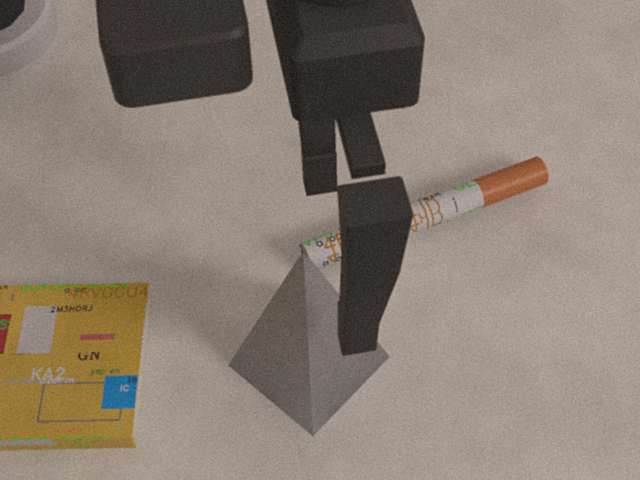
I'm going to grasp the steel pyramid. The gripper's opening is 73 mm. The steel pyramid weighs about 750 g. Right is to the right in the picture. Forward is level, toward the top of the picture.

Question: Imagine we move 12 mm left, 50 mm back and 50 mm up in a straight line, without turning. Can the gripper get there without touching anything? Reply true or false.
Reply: true
